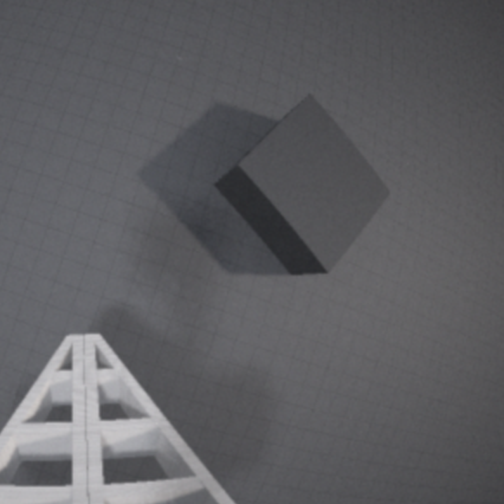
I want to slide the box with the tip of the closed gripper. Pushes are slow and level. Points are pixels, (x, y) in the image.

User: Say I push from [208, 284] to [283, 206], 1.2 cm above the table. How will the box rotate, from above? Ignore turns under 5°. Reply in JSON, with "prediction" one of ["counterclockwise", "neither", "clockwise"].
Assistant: {"prediction": "neither"}
